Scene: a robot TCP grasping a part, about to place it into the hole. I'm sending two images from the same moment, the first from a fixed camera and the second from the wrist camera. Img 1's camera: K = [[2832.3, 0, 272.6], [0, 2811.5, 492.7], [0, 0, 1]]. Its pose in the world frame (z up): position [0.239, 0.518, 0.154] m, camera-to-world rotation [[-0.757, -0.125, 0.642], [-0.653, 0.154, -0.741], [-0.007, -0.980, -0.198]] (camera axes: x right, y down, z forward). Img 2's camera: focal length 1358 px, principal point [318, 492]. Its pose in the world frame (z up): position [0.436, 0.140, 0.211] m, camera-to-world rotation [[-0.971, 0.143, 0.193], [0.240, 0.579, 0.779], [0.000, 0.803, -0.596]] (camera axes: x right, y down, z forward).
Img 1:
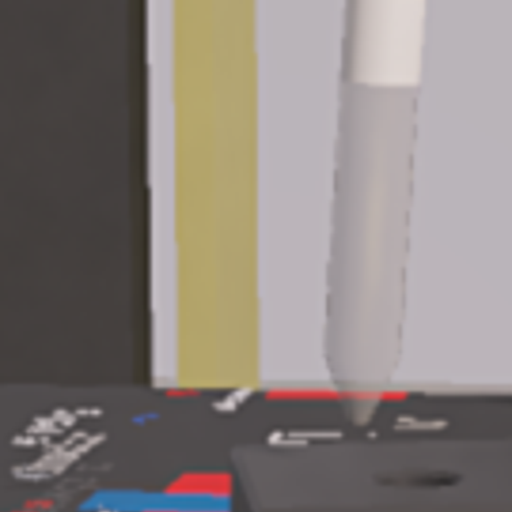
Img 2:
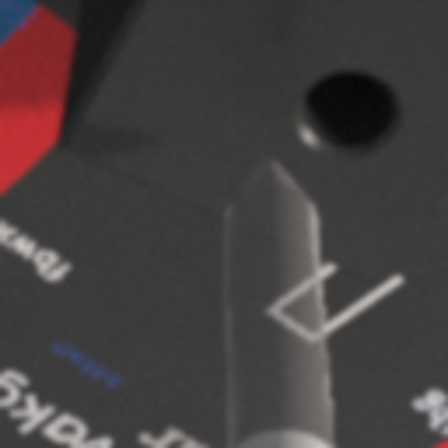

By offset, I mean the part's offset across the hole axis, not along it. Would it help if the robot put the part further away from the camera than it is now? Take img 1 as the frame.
No
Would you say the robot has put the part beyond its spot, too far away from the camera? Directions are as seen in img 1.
Yes
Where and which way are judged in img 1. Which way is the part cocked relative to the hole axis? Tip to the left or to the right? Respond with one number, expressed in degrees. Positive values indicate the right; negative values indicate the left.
-4
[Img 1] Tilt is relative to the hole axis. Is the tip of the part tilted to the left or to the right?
The tip is tilted to the left.
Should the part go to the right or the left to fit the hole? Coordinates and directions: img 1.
It should go to the right.
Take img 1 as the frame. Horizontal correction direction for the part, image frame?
right
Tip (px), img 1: [357, 422]
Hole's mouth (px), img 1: [416, 478]
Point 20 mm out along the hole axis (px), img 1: [416, 324]
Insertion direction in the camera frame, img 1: [0.01, 0.98, 0.20]
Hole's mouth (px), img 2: [348, 115]
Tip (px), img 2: [268, 168]
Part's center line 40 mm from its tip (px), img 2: [279, 433]
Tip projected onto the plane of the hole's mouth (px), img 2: [269, 132]
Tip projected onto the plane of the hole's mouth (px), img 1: [357, 469]
